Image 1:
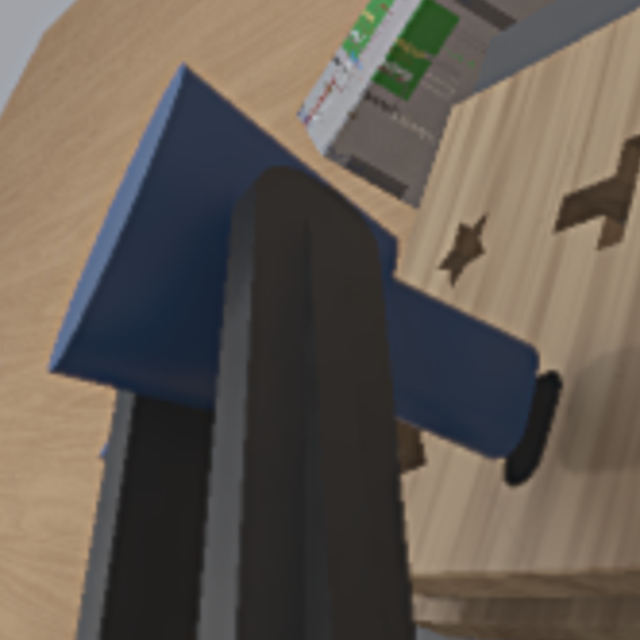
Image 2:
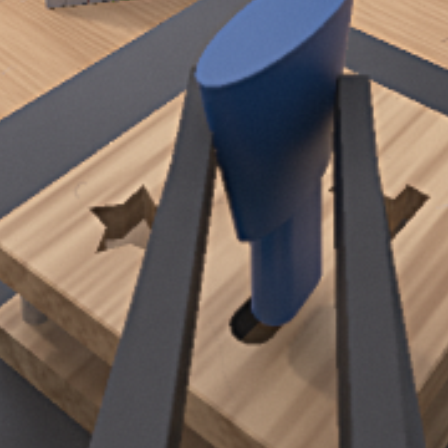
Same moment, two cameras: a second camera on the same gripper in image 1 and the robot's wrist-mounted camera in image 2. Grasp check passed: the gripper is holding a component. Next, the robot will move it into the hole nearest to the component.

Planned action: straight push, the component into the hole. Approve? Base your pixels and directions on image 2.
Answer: Not yet. Tilt the component's rear end 3.3° right and 2.3° closer to the camera, pivoting on its tip. Turn it 6.5° clockwise, as seen from its rear end. Shift the component 3 mm left and 1 mm farther from the camera. Then guide it straight in.

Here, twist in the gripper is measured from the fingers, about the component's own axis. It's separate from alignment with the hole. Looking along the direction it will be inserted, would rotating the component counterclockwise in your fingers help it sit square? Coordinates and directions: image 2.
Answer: Yes

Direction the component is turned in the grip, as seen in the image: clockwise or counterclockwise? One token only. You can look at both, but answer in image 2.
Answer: clockwise
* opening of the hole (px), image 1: [532, 428]
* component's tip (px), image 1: [515, 403]
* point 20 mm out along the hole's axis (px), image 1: [377, 351]
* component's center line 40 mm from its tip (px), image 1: [166, 234]
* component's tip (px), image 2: [287, 292]
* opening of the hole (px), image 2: [268, 309]
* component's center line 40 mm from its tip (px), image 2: [284, 49]
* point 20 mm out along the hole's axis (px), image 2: [274, 201]
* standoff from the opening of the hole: 5 mm
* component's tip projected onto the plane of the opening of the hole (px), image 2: [286, 316]
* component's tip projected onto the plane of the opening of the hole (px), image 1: [549, 420]
